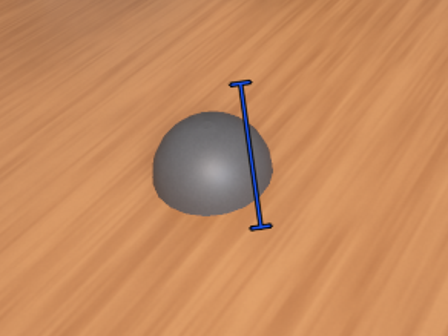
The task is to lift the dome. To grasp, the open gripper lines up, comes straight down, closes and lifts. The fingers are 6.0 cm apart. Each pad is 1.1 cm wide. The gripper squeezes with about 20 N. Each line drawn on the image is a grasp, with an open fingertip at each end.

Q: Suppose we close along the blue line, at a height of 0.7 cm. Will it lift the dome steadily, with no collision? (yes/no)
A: no
